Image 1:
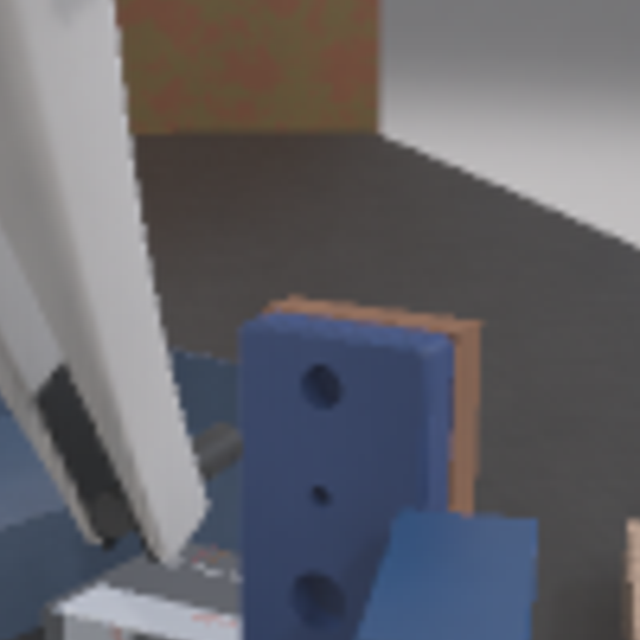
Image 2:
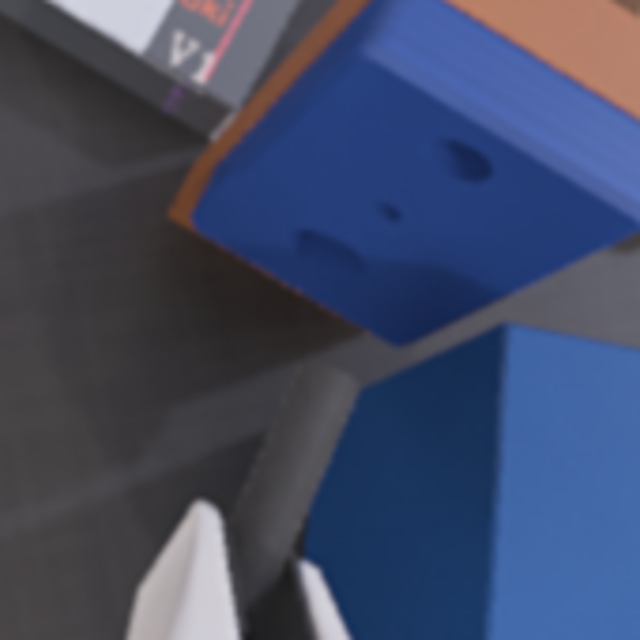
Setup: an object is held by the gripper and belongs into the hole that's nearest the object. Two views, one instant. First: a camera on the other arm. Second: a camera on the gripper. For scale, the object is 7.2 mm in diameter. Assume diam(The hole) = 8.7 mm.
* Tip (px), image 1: (225, 443)
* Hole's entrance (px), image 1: (321, 388)
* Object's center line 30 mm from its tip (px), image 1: (130, 504)
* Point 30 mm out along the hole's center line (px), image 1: (234, 426)
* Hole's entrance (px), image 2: (457, 160)
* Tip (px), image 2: (330, 374)
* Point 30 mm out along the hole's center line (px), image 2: (356, 377)
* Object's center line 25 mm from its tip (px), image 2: (241, 578)
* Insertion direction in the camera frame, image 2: [0.44, -0.83, 0.34]
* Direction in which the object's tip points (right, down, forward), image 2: [0.42, -0.86, 0.28]
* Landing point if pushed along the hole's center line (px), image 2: (431, 161)
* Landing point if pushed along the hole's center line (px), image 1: (311, 404)
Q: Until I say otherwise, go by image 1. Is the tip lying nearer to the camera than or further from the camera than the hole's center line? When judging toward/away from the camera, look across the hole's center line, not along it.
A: Further
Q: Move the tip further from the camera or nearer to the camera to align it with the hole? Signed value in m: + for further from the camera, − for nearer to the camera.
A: -0.003
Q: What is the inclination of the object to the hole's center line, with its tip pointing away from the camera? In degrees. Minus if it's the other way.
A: 1
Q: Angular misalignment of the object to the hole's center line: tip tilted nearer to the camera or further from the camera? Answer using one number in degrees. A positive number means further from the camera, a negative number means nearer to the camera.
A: 1
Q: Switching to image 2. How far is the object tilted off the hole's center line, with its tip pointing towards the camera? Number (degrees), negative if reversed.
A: 4
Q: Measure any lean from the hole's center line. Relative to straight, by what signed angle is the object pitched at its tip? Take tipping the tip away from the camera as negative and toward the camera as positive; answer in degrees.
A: +4°
